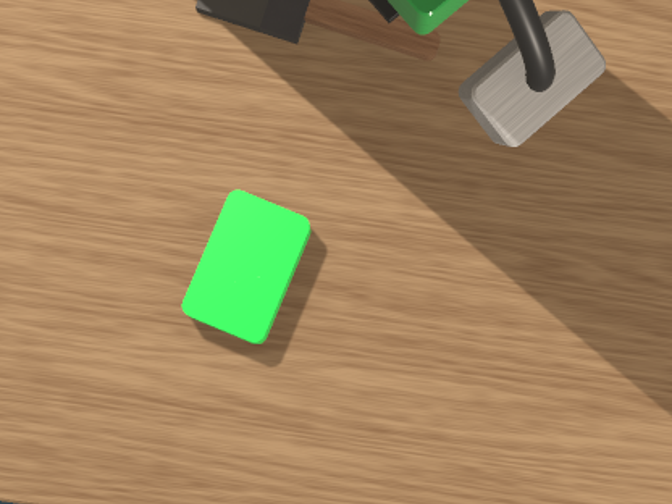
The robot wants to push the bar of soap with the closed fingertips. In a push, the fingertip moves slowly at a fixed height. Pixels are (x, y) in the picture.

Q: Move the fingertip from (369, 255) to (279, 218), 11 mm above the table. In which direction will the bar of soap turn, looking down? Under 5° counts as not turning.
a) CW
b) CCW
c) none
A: b

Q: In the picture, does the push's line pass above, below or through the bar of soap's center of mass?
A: Above it

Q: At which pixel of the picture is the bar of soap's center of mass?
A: (247, 267)

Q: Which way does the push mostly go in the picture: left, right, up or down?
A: left
